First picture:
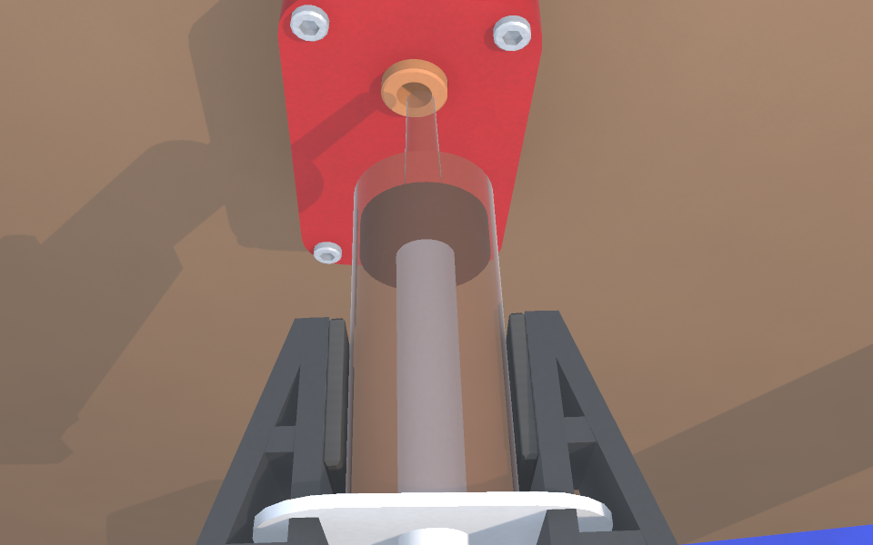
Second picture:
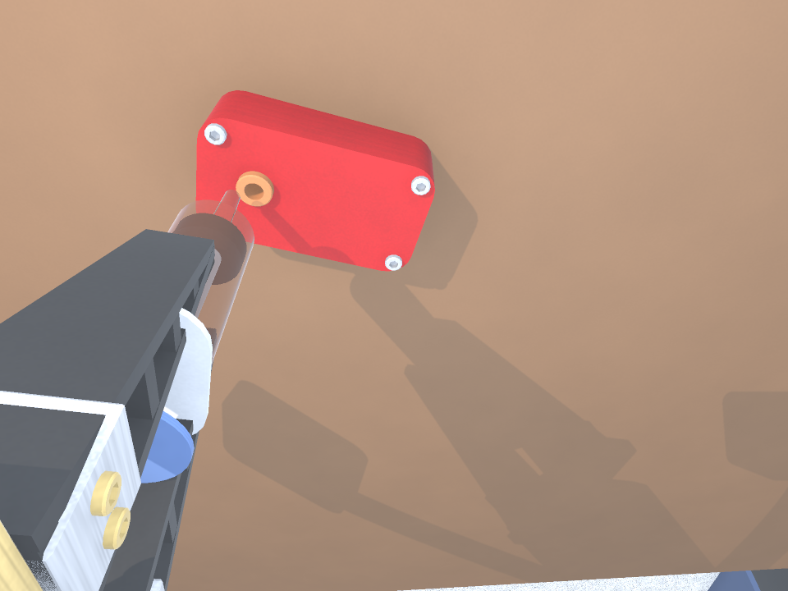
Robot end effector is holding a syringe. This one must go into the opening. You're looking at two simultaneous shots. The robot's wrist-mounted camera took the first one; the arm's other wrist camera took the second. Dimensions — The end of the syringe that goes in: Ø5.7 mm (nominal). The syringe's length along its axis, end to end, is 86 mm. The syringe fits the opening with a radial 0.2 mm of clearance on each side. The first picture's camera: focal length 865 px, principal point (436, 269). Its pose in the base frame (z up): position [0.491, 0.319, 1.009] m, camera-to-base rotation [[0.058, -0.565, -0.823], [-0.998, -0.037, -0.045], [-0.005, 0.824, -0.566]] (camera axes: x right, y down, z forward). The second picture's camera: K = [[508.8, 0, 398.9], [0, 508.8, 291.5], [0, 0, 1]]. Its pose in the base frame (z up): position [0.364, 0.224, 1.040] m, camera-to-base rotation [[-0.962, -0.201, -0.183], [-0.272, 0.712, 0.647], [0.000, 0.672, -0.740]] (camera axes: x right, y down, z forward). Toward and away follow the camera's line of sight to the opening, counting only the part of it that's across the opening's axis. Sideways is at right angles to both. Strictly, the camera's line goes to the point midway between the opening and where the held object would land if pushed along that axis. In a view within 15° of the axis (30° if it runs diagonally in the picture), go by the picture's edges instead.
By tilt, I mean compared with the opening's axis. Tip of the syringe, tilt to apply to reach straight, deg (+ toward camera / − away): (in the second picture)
2°
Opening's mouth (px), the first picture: (414, 95)
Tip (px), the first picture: (420, 100)
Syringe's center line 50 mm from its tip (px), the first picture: (428, 376)
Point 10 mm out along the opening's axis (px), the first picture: (413, 138)
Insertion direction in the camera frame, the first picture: [0.01, -0.82, 0.57]
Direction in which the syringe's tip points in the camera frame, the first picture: [-0.03, -0.83, 0.56]
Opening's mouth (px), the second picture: (253, 191)
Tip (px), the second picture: (232, 196)
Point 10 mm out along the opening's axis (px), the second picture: (246, 209)
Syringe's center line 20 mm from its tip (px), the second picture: (215, 233)
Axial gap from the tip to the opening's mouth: 6.4 mm
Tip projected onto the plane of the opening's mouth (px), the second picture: (237, 185)
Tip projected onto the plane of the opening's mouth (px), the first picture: (421, 73)
